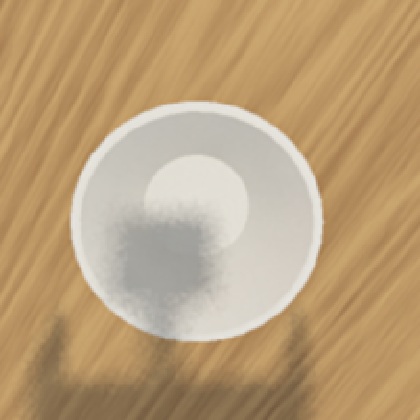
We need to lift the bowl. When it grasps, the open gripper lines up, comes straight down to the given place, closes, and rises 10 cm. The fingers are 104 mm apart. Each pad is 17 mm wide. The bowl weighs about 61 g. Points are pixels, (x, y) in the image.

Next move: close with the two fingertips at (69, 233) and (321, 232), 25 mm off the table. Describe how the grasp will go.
It's held firmly, and lifts cleanly.
